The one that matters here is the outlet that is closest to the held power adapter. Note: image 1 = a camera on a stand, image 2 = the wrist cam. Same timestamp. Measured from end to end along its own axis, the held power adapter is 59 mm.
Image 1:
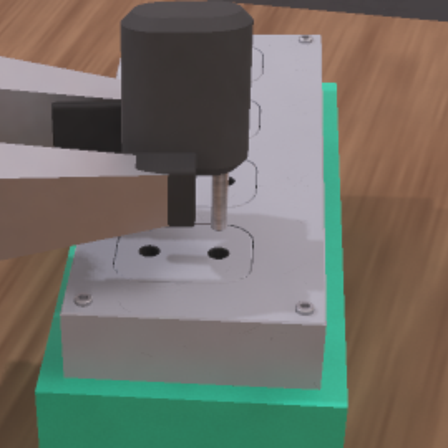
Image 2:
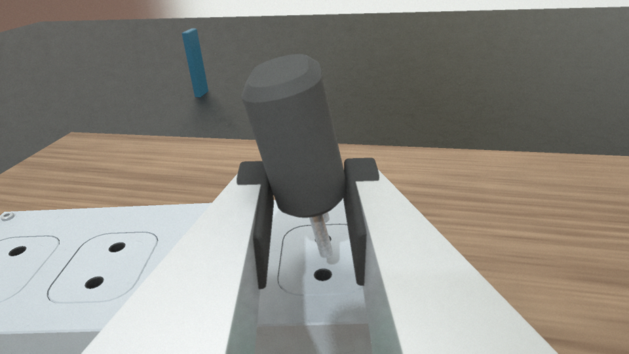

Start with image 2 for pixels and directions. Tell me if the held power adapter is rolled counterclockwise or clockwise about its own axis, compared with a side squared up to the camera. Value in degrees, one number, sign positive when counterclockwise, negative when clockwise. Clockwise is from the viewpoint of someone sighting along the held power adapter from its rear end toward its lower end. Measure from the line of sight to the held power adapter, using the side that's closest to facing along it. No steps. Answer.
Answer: -7
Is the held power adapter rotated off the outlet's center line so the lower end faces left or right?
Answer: right
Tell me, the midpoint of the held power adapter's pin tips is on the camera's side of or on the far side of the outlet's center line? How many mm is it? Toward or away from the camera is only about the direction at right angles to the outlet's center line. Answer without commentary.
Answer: camera's side, 0.1 mm
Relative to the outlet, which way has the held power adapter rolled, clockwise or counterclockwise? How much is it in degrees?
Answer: counterclockwise, 3°
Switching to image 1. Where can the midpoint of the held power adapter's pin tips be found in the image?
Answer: (183, 228)
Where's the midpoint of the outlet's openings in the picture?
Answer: (183, 252)
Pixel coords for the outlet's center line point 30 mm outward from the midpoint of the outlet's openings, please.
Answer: (184, 156)
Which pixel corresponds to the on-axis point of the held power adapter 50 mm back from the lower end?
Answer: (186, 46)
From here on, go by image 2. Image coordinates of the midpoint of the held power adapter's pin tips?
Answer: (325, 236)
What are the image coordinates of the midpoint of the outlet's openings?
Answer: (323, 256)
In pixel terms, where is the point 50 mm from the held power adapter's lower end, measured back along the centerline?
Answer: (287, 100)
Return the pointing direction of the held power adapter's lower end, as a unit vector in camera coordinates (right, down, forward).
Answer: [0.23, 0.84, 0.48]
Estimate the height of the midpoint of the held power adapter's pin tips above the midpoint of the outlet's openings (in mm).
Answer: 8.5 mm
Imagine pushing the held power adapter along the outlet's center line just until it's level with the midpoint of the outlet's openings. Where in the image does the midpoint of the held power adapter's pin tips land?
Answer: (326, 256)
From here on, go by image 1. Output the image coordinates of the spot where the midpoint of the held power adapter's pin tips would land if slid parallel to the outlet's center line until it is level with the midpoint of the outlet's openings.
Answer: (183, 254)
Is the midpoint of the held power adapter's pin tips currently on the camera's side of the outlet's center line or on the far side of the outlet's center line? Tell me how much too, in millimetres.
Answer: camera's side, 1.3 mm
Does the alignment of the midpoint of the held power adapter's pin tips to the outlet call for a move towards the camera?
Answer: no
